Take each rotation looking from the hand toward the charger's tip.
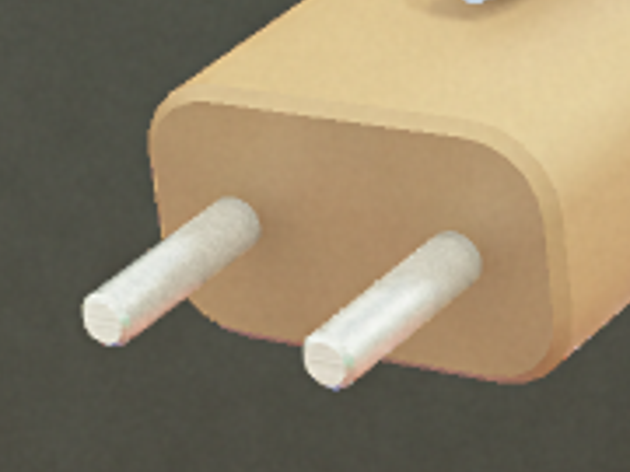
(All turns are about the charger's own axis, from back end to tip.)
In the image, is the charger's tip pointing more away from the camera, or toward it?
Toward
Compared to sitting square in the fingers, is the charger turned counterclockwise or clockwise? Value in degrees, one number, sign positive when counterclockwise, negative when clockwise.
-5.5
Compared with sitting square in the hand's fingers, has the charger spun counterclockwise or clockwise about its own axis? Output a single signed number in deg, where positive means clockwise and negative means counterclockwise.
5.5
